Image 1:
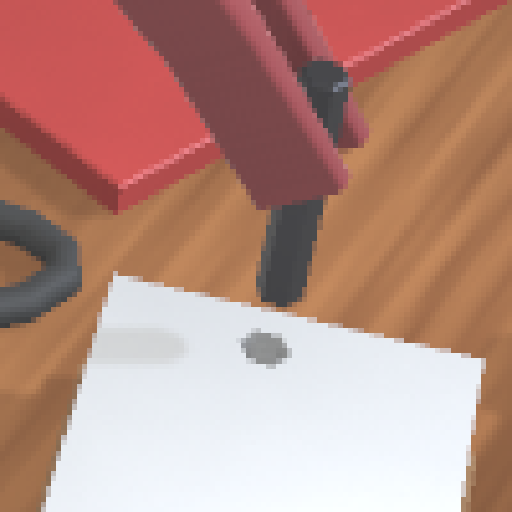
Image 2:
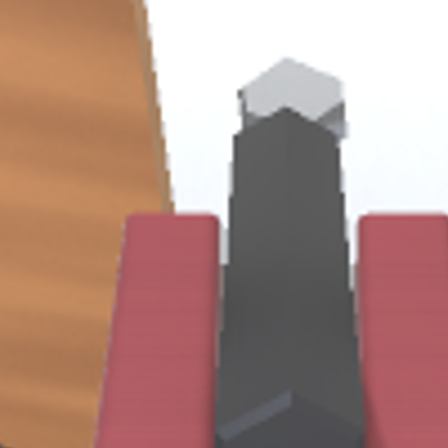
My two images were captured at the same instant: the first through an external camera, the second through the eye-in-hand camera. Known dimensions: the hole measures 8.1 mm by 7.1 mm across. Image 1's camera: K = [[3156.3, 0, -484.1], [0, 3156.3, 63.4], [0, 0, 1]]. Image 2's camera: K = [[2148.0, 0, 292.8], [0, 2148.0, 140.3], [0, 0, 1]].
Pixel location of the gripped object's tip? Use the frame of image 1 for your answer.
(278, 293)
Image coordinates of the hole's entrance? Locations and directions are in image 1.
(264, 348)
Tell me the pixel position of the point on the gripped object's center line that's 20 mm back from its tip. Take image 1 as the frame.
(299, 196)
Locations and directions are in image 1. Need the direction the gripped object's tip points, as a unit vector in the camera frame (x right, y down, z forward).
[0.00, 0.77, 0.64]
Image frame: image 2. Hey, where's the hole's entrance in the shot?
(292, 114)
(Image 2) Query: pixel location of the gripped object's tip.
(285, 161)
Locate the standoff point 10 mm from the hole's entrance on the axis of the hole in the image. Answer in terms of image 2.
(294, 159)
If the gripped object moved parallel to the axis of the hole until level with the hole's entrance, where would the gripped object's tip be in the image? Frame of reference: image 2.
(285, 109)
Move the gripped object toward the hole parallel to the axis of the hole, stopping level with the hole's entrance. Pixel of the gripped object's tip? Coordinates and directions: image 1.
(267, 346)
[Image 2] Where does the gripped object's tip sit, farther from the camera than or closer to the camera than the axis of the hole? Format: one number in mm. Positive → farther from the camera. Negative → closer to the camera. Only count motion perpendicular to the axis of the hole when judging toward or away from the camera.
-0.3
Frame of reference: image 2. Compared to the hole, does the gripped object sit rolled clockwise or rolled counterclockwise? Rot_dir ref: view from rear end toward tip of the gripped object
Clockwise
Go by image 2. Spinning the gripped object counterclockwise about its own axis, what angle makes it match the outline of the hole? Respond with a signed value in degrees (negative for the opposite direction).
6.6
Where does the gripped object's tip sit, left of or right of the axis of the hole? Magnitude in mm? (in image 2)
0.5 mm left
